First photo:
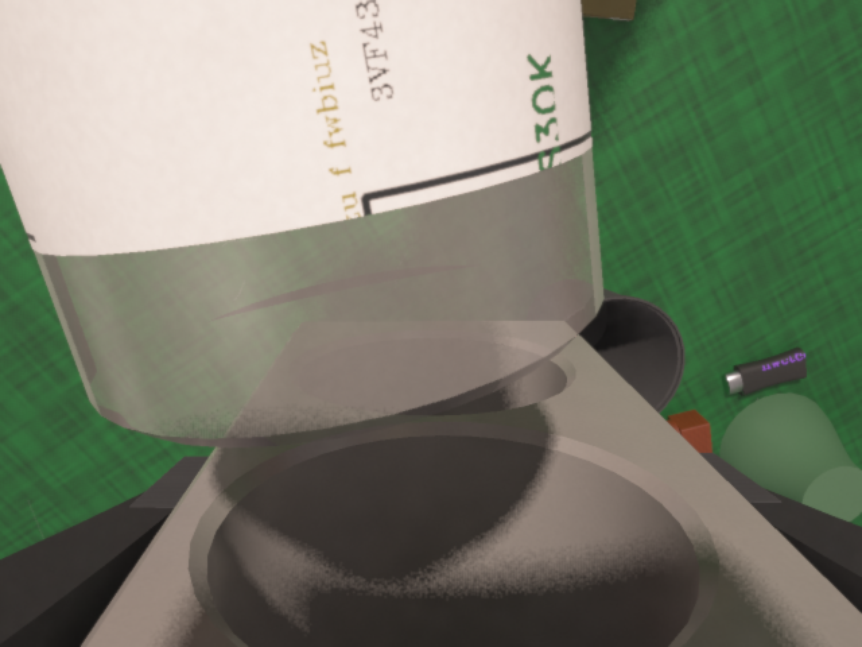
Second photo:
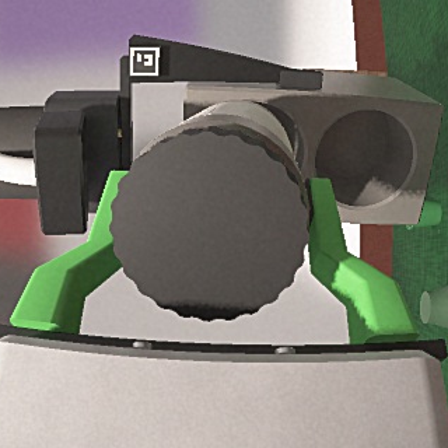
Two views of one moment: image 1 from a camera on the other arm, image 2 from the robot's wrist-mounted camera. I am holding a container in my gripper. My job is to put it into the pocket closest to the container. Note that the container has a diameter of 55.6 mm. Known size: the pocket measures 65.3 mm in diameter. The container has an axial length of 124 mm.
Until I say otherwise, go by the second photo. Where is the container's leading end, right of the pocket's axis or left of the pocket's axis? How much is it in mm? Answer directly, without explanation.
left, 7.6 mm

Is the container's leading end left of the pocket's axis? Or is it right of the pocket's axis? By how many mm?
left, 7.6 mm

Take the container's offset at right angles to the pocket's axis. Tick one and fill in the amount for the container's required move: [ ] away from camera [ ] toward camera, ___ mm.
Away from camera, 13.2 mm

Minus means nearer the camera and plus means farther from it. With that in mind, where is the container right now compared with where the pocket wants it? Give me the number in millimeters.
-13.2 mm

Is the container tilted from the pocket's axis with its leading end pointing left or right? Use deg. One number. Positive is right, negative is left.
+4

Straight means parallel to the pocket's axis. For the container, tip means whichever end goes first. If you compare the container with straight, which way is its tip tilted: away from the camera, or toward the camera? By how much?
Away from the camera, 11 degrees
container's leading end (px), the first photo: [355, 330]
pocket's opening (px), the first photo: [451, 514]
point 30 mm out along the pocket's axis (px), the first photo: [454, 303]
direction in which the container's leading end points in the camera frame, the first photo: [0.16, 0.93, 0.33]
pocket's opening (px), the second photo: [251, 155]
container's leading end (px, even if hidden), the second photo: [237, 152]
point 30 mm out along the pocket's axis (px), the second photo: [253, 174]
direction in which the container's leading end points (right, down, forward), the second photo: [0.09, -0.26, 0.96]
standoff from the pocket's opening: 28.9 mm
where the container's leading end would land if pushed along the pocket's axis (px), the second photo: [236, 135]
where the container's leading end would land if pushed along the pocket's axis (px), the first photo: [361, 554]
